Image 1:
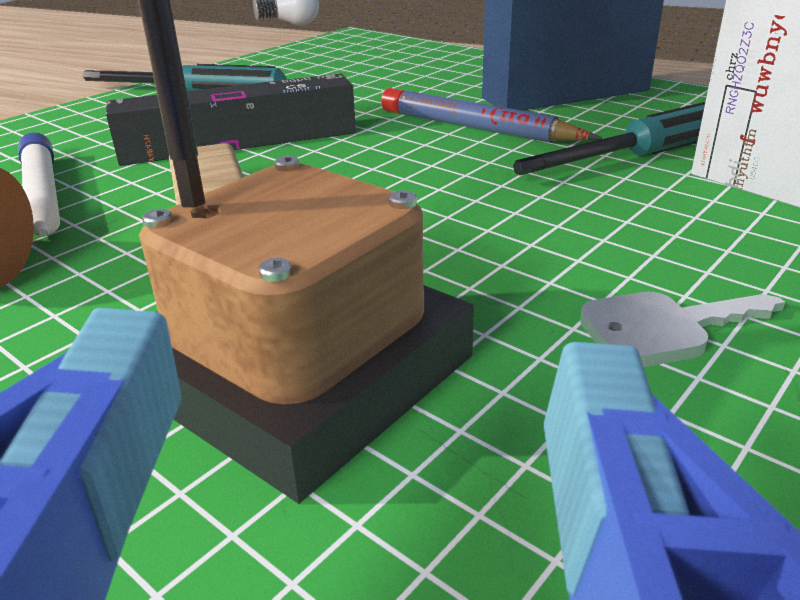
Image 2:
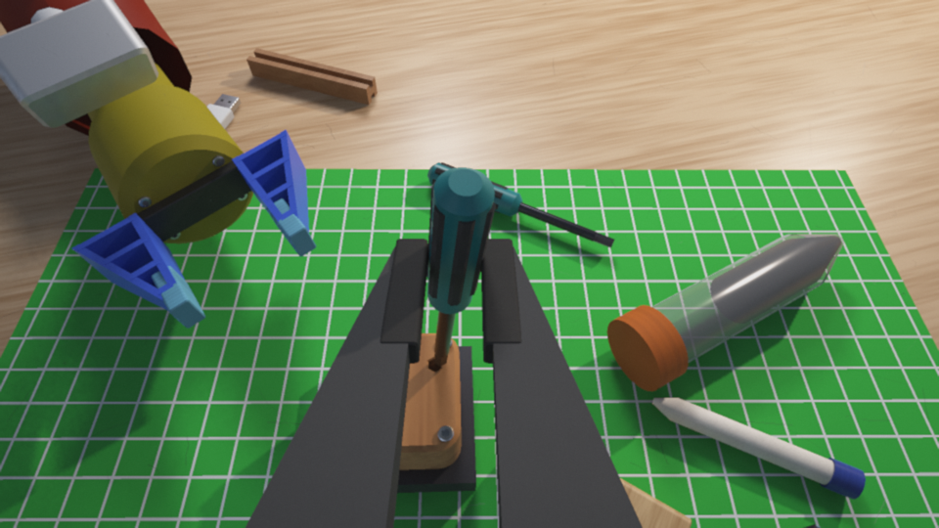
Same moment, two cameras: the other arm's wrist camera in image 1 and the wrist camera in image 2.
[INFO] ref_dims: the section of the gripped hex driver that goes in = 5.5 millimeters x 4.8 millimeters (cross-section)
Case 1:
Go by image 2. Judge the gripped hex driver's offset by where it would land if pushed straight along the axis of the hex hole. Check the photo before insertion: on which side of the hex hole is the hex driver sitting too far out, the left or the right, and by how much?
The right, 2 mm
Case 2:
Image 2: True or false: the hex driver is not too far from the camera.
False
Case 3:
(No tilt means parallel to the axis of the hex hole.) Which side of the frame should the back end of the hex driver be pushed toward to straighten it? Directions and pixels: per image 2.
Left
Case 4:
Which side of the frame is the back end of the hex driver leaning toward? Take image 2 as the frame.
Right
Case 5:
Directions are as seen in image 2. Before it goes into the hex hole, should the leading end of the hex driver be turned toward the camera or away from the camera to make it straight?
toward
